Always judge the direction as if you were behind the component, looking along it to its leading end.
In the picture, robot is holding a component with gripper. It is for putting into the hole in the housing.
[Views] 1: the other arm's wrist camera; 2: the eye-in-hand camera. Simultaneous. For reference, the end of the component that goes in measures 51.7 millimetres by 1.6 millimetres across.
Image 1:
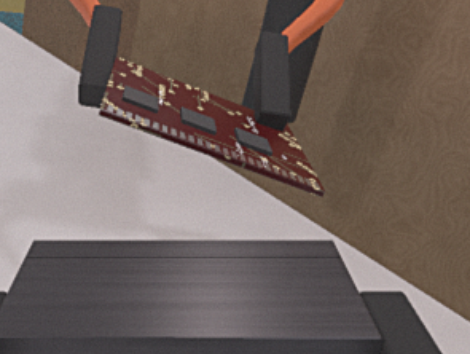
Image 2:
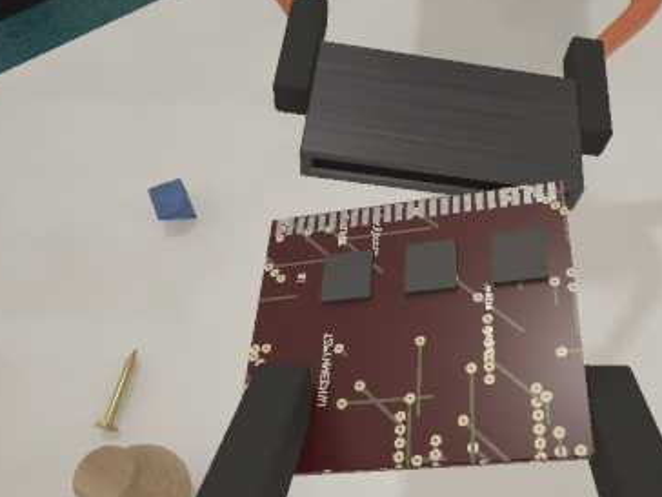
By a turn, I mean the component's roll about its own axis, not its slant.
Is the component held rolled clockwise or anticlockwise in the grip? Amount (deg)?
anticlockwise, 13°
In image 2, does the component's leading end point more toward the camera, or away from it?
away
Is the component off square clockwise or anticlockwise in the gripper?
anticlockwise
